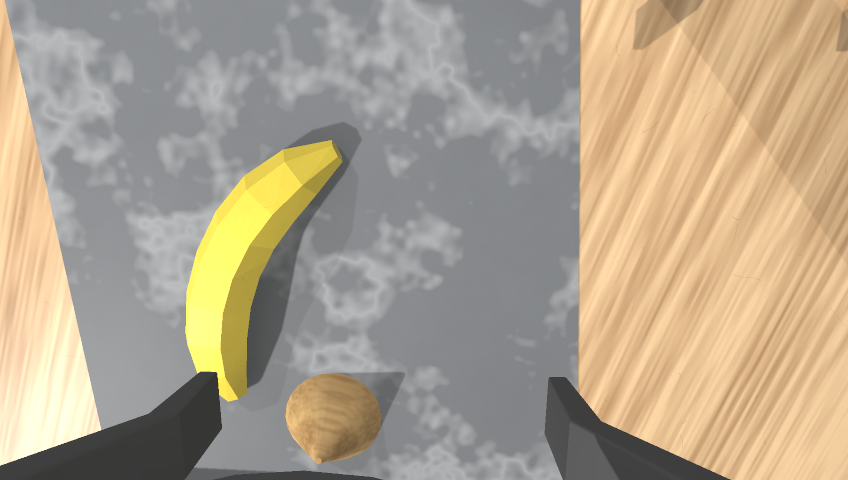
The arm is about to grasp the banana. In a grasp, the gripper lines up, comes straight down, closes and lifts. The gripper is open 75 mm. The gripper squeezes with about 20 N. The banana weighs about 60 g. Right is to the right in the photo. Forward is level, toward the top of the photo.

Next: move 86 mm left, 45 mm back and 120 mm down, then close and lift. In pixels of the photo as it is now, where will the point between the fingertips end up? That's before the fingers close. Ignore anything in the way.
(235, 353)

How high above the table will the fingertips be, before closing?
3 mm

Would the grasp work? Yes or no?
Yes

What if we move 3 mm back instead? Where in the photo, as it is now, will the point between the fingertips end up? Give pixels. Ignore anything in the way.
(382, 415)

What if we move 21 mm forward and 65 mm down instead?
(399, 249)

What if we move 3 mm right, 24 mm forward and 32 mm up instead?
(377, 373)
